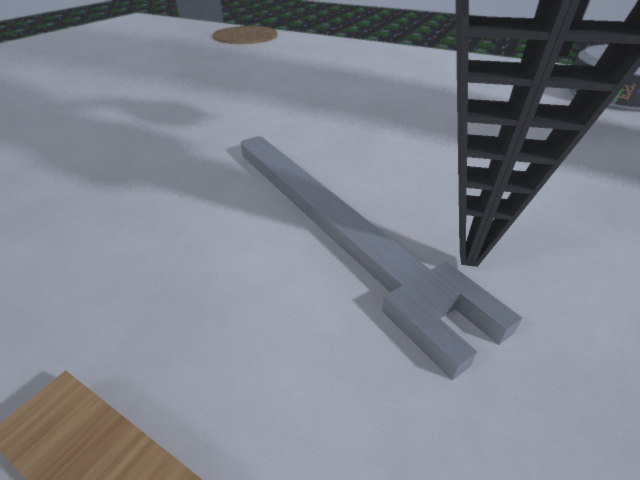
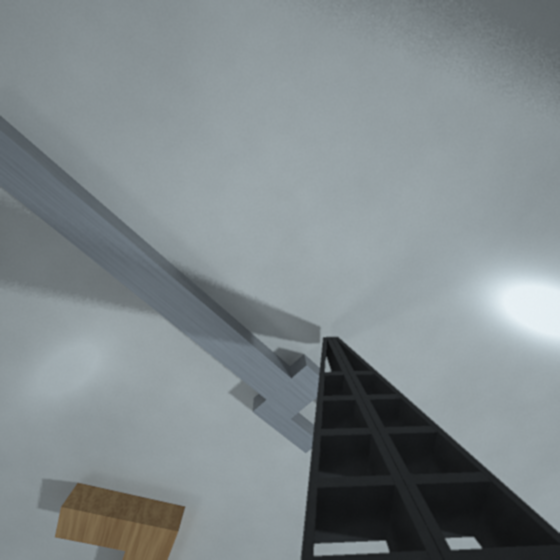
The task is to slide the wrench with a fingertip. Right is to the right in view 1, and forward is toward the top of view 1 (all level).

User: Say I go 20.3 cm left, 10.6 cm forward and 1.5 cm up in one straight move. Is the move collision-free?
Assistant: No
